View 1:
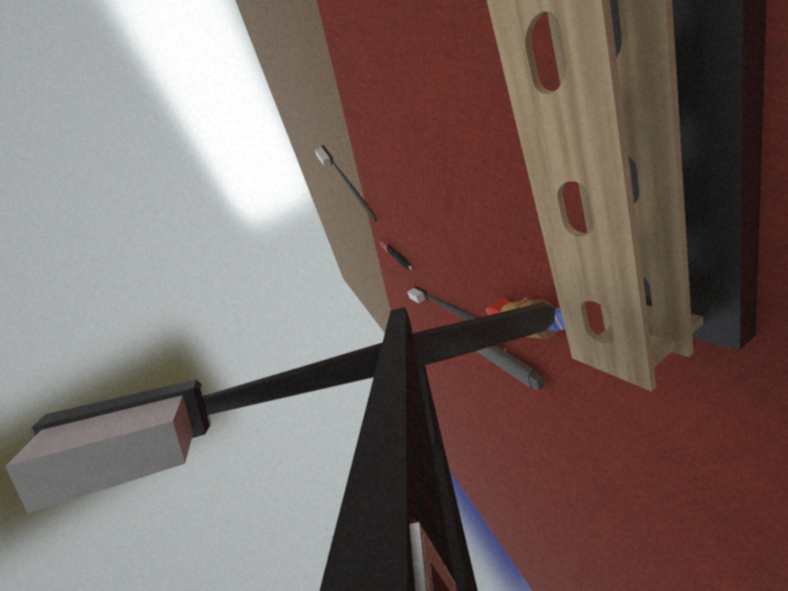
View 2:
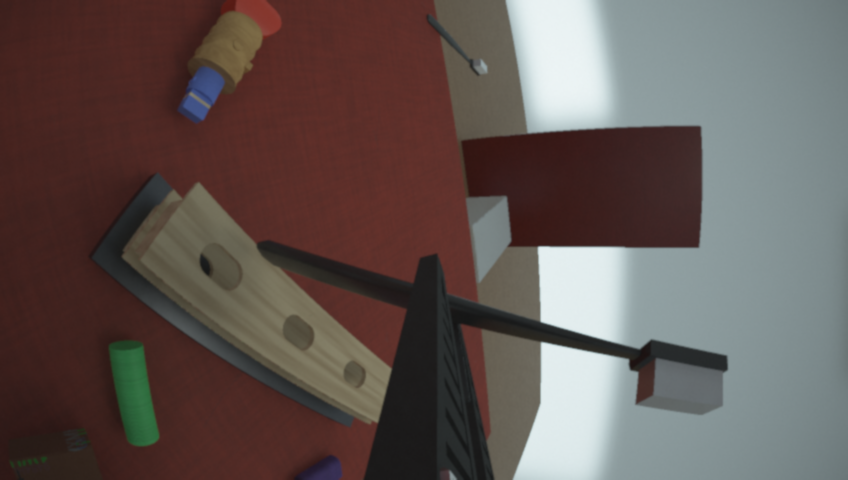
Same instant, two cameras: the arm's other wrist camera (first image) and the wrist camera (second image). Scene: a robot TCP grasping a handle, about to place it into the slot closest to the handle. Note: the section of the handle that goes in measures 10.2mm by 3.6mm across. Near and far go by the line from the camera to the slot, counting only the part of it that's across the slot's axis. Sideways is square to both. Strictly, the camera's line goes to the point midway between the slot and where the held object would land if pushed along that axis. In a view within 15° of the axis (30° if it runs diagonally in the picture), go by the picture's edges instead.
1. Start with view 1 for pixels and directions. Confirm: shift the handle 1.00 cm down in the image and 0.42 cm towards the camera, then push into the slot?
No. Tilt the handle's rear end 13.8° down in the image and 15.5° away from the camera, pivoting on its leading end. Then make that move, and slide it straight in.

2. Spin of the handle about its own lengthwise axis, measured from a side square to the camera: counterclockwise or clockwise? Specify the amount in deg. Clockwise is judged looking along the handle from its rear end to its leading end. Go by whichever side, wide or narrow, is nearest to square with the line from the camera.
27.9° clockwise

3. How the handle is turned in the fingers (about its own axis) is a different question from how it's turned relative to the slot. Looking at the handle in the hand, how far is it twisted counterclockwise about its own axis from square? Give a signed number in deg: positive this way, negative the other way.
12.2
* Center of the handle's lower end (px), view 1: (552, 314)
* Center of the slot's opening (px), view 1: (596, 322)
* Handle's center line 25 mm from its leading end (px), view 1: (494, 329)
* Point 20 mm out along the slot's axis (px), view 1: (552, 356)
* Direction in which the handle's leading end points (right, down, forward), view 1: [0.91, -0.16, 0.38]
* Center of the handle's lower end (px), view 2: (261, 249)
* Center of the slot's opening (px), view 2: (221, 267)
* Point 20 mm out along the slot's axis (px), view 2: (261, 271)
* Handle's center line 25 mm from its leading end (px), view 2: (335, 273)
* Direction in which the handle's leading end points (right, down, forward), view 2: [-0.94, -0.24, 0.23]
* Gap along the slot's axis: 0.69 cm
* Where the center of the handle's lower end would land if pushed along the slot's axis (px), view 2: (248, 249)
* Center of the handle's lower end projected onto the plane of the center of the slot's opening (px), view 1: (566, 304)
